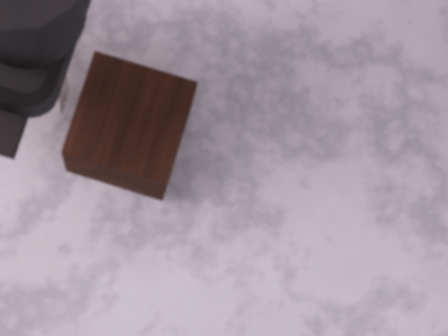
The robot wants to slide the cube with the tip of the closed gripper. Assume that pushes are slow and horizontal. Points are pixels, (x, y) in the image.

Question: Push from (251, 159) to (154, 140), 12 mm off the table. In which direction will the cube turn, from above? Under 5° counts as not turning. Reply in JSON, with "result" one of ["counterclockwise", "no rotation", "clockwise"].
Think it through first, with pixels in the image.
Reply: In the image, it goes mostly left.
The center of mass is at (129, 128). Projected to the push's height, it's at (129, 134).
The push's line passes through the center of mass.
Pushing left, through the center of mass, slides it with almost no turn.
Answer: {"result": "no rotation"}
